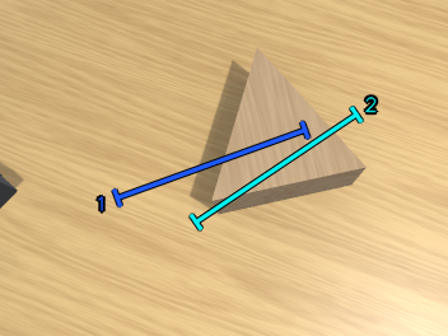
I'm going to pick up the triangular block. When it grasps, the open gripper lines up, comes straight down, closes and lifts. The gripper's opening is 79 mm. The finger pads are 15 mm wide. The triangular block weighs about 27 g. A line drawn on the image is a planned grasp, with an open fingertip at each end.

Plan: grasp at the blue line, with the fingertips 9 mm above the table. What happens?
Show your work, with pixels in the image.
Open fingertips: [117, 197] and [305, 130]
Way in: a finger hits the triangular block at [303, 98].
Answer: A finger hits the triangular block on the way in.
